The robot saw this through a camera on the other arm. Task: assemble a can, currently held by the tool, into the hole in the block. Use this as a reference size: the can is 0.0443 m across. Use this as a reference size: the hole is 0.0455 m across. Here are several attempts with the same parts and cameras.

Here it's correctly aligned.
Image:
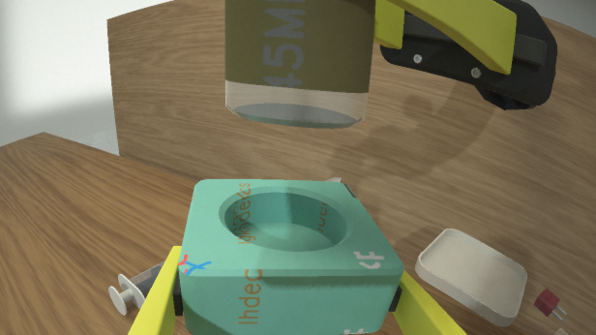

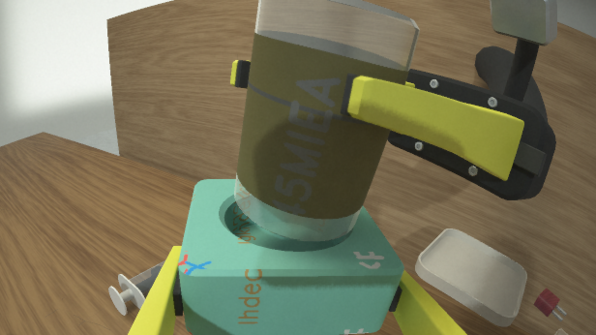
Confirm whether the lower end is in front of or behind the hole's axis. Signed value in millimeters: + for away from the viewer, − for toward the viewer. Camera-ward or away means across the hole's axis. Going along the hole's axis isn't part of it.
-1

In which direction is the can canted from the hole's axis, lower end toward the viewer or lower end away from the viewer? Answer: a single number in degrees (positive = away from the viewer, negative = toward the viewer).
7.1

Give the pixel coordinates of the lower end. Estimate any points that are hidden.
(295, 204)

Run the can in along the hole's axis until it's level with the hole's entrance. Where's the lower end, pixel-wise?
(294, 214)

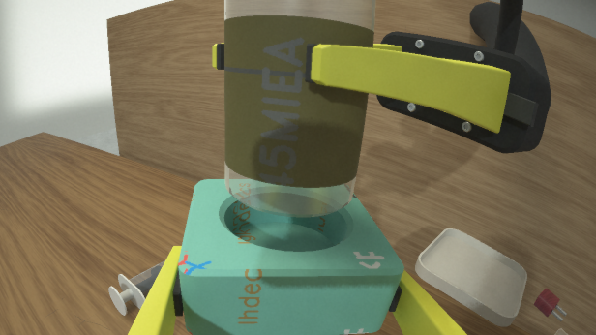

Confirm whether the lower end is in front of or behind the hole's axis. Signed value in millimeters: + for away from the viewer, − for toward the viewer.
-1

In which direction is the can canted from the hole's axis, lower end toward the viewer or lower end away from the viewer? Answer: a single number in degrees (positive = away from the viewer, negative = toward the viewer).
0.0

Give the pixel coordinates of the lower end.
(288, 189)

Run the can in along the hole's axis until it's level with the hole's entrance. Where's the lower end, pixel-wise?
(286, 213)

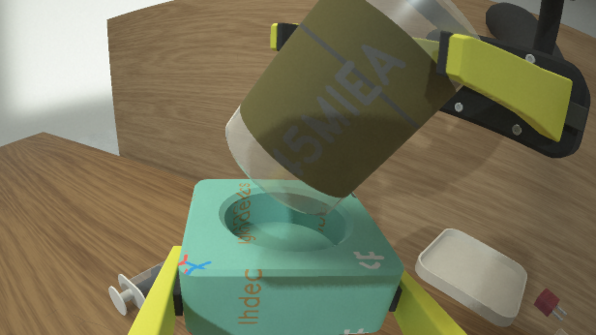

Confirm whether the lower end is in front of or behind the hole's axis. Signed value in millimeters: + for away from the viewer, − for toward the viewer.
-3

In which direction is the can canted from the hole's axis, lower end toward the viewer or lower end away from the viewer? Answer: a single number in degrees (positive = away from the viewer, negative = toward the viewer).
9.6

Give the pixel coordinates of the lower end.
(280, 166)

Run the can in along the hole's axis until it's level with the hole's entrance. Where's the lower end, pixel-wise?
(276, 216)

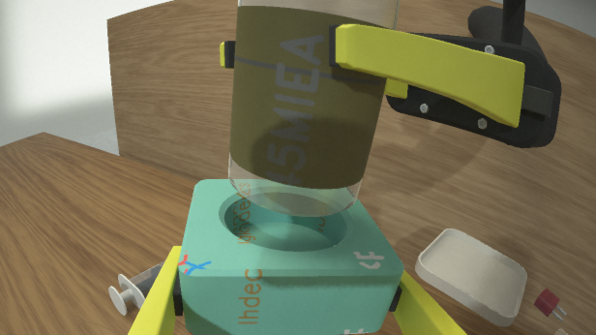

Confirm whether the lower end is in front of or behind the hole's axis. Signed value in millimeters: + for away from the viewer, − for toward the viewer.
-2

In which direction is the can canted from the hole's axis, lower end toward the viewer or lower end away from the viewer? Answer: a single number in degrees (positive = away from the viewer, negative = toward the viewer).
4.5

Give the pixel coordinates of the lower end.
(293, 184)

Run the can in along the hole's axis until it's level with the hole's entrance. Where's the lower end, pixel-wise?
(289, 216)

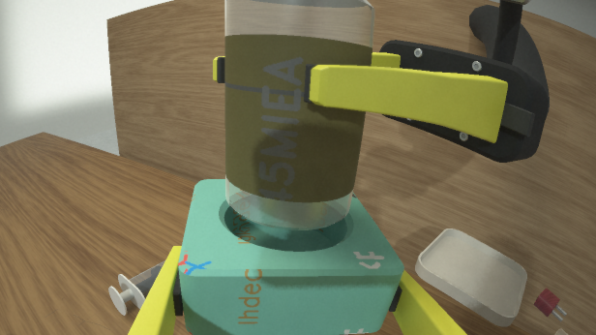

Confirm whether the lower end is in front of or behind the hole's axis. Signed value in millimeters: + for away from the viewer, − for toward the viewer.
0

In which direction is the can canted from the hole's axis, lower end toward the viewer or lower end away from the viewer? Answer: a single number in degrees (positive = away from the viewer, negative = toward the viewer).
0.0

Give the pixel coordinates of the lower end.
(287, 201)

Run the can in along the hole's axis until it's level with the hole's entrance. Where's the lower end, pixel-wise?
(286, 212)

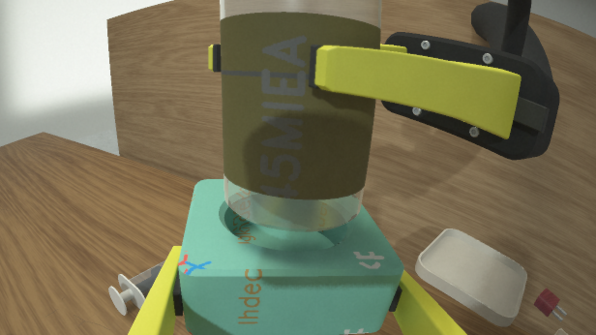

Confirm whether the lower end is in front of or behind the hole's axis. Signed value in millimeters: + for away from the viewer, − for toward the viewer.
-9

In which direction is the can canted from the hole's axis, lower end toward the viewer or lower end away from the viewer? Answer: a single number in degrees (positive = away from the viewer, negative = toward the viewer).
-1.4

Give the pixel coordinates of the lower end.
(292, 201)

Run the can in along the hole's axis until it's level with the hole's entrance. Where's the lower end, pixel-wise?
(289, 226)

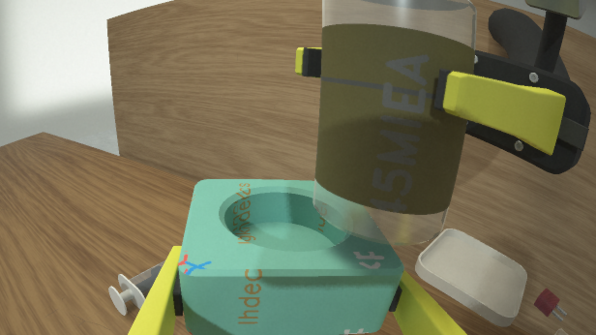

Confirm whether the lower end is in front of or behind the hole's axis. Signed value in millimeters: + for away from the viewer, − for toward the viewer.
-6

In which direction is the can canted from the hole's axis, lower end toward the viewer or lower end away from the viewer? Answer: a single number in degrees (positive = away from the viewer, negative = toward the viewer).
-2.3

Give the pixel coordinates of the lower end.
(377, 214)

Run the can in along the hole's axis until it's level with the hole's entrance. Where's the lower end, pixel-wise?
(371, 237)
